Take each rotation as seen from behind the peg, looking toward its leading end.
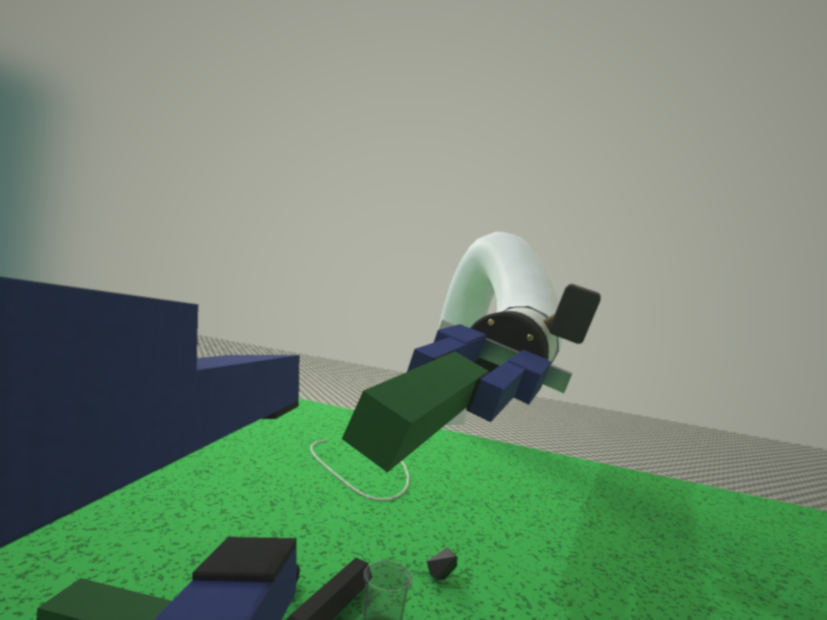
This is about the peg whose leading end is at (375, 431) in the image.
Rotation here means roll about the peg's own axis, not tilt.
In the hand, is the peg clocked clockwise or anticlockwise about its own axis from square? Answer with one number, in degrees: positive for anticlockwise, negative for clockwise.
7
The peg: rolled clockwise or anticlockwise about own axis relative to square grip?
Anticlockwise
